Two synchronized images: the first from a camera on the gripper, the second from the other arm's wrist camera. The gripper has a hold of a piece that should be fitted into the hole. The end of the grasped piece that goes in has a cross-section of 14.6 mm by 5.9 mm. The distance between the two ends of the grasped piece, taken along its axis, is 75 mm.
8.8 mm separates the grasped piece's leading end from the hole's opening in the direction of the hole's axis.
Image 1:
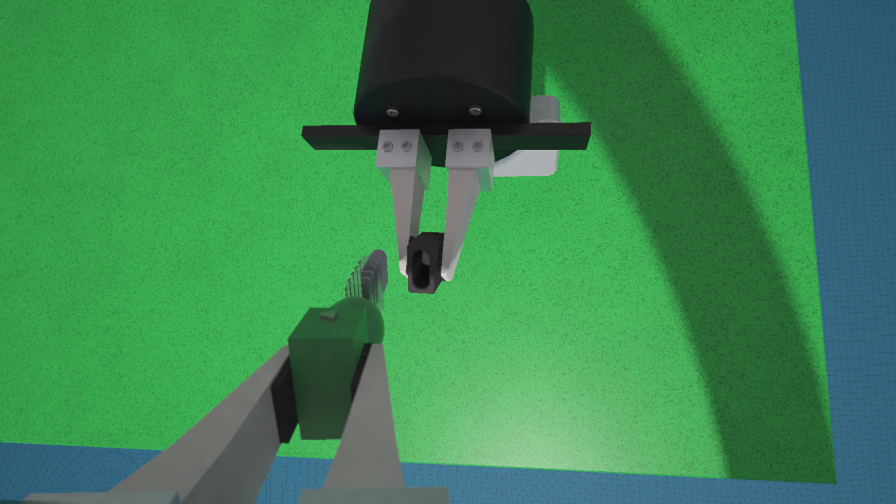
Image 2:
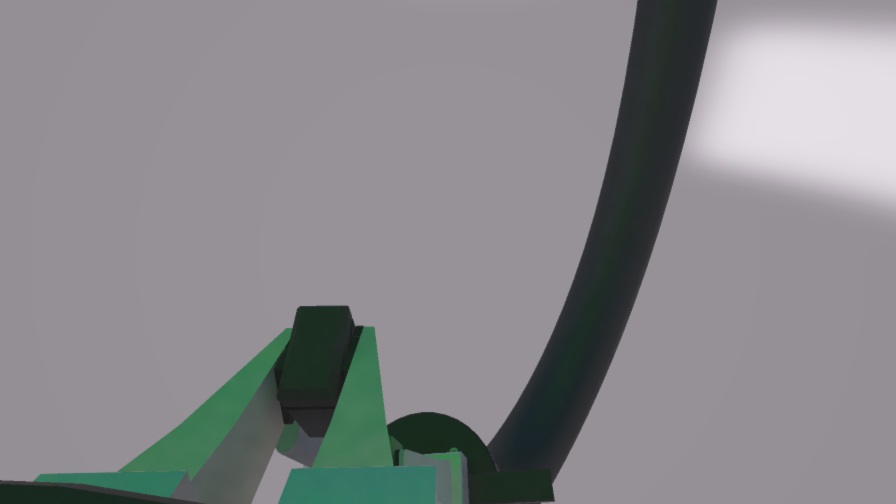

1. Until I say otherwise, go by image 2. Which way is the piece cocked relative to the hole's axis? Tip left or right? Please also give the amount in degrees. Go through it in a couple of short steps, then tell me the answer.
Tip at (289, 421)
10 mm back along its center line: (308, 432)
If it were straight, that would be at (300, 433)
The difference has a component of 7.6 px right
At about 3.87 px/mm, that's 7.6 / 3.87 = 2.0 mm
Its rear end leans asin(2.0 / 10) = 12° that way, so its tip points left
So: Left, 12°
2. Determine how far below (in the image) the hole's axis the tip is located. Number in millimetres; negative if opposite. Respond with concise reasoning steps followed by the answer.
Tip at (289, 421), hole at (338, 393)
Gap along the axis ≈ 8.8 mm
Pushed straight in, it lands at (278, 408)
Its miss has a component of 14.8 px down in the image
Scale that way ≈ 4.47 px/mm
Offset = 14.8 / 4.47 = 3.3 mm
So: +3.3
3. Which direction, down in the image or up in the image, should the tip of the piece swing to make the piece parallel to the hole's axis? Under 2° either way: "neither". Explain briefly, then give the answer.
Tip at (289, 421)
10 mm back along its center line: (308, 432)
If it were straight, that would be at (300, 433)
The difference has a component of 0.9 px up in the image
At about 4.11 px/mm, that's 0.9 / 4.11 = 0.2 mm
Its rear end leans asin(0.2 / 10) = 1° that way, so its tip points down in the image
So: neither
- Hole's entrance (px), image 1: (420, 270)
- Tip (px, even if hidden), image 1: (379, 267)
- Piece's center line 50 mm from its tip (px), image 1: (351, 332)
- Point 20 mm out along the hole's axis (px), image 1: (405, 288)
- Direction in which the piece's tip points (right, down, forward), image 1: [-0.01, -0.29, 0.96]
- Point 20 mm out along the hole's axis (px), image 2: (353, 421)
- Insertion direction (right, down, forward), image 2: [0.00, -0.63, -0.78]
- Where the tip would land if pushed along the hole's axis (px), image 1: (387, 260)
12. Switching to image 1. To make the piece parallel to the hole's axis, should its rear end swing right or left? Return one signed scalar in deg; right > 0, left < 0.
-11
